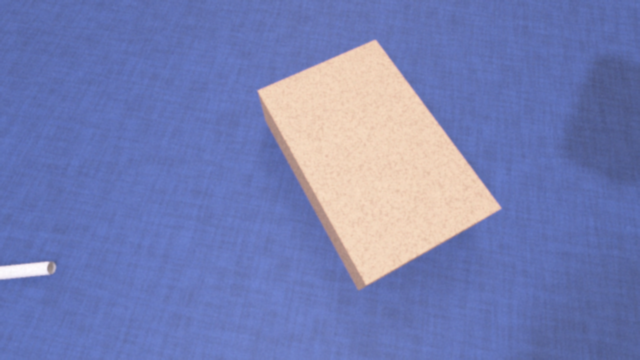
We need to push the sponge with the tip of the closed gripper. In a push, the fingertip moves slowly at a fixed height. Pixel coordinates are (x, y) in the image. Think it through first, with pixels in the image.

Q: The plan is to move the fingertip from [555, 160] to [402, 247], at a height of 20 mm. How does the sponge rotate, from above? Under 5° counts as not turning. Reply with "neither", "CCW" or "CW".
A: Center of mass: [367, 158]
Looking along the push, its line passes 47 mm left of the center of mass.
Pushing on the left turns it clockwise.
Answer: CW
